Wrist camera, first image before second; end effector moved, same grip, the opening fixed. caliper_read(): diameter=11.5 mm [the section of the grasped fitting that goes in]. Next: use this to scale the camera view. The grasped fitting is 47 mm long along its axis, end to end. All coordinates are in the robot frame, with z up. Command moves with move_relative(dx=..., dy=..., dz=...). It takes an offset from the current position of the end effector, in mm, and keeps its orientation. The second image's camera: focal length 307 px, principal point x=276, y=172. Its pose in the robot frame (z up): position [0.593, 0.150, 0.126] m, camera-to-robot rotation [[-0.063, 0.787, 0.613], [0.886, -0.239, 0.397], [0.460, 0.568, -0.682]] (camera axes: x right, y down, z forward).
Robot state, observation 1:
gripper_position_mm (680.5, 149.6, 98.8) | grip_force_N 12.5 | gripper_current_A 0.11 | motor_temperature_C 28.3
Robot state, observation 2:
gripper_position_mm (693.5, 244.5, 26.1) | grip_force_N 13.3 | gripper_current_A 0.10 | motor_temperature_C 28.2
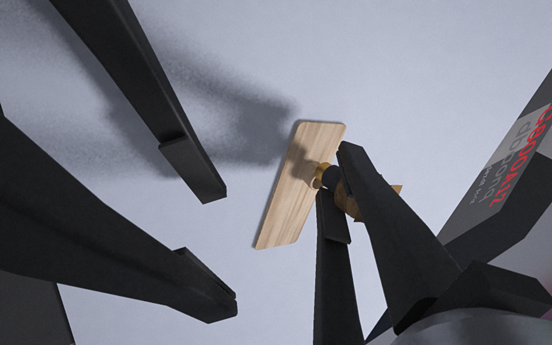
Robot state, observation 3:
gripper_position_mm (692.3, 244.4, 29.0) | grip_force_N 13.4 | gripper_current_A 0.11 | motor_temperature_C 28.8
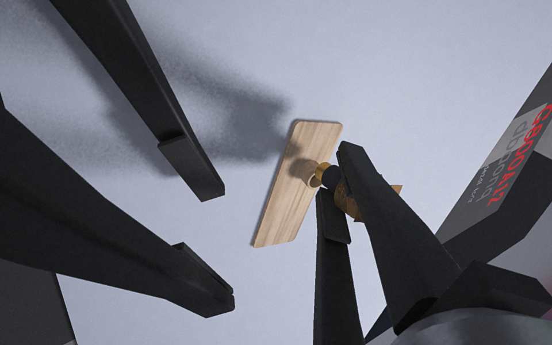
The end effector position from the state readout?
(692.3, 244.4, 29.0)
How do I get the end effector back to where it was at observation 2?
move_relative(dx=1.2, dy=0.1, dz=-2.9)
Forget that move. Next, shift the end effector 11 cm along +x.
move_relative(dx=110.0, dy=0.0, dz=0.0)
